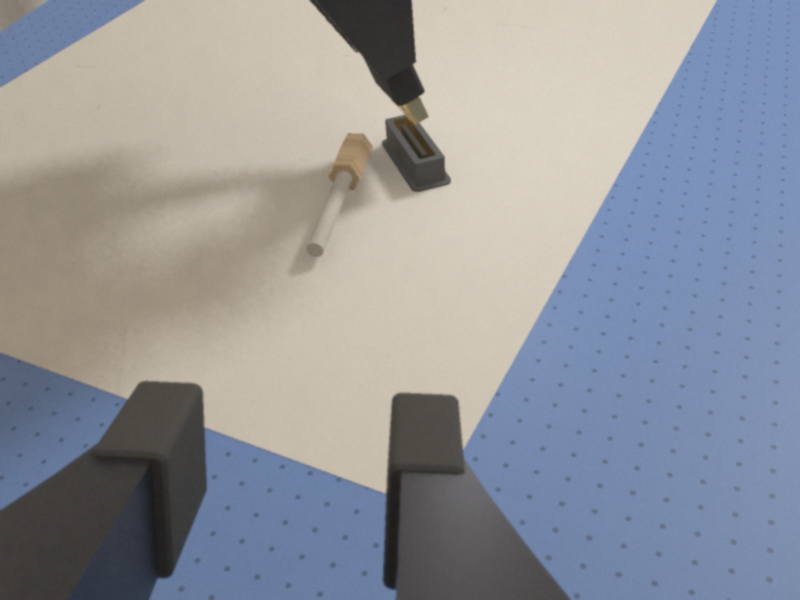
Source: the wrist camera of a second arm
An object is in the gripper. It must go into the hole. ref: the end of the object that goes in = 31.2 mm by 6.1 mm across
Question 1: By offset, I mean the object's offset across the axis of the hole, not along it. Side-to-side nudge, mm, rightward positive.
0.8 mm
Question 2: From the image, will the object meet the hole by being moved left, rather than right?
No
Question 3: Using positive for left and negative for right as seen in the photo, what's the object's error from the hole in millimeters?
+0.8 mm
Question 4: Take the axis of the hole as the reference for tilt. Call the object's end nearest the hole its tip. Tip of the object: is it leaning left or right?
Right.
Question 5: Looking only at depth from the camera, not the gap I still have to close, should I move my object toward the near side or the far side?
Toward the near side.
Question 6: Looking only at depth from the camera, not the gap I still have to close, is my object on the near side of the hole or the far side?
It's on the far side.
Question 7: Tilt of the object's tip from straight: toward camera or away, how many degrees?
Toward, 3°
